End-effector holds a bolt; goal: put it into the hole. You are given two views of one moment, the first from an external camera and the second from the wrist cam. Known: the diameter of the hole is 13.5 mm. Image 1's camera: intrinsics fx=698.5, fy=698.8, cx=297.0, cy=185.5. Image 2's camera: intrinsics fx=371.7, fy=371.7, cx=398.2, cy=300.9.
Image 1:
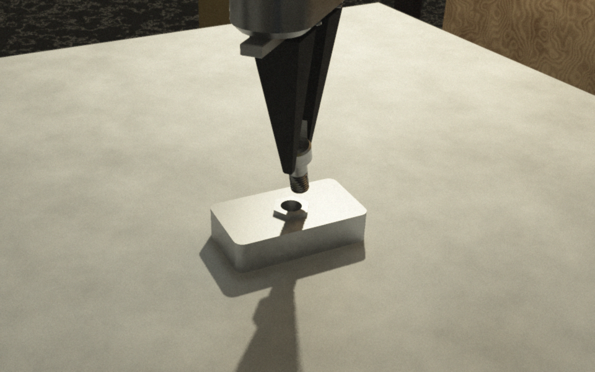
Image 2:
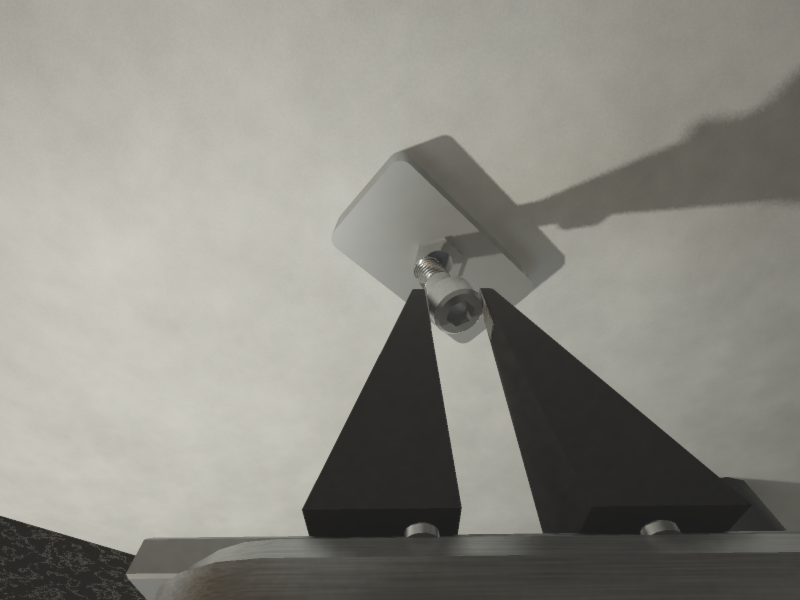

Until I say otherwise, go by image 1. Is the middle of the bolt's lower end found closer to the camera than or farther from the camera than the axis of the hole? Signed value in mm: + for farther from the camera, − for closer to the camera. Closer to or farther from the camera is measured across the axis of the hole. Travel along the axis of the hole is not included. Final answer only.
5

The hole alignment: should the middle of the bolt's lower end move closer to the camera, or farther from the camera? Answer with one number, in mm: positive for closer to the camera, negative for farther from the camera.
5

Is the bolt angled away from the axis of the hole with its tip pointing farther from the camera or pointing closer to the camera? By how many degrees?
Farther, 14°

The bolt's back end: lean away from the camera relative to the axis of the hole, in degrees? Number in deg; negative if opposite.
-14

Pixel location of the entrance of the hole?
[291, 205]

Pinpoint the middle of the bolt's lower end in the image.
[299, 187]

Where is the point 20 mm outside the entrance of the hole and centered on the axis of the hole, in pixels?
[292, 177]

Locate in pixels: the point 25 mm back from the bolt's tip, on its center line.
[296, 158]

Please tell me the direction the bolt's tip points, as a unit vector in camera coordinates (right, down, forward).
[0.07, 0.71, 0.70]

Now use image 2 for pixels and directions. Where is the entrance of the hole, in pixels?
[437, 264]

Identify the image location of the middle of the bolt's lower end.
[426, 268]

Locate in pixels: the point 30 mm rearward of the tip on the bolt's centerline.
[454, 305]

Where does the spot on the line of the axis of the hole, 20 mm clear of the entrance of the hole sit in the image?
[442, 285]

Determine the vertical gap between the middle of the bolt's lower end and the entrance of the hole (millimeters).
11 mm

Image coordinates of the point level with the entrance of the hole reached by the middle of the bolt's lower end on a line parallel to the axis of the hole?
[424, 258]

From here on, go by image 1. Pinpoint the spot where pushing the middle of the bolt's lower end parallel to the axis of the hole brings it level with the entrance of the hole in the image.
[299, 202]

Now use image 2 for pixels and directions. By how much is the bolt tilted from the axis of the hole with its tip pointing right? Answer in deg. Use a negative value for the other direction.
-15

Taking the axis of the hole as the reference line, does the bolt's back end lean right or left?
Right

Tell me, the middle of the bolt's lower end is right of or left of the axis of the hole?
Left

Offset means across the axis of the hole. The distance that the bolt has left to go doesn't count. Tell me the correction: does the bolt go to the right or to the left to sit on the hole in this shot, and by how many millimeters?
To the right, 5 millimeters
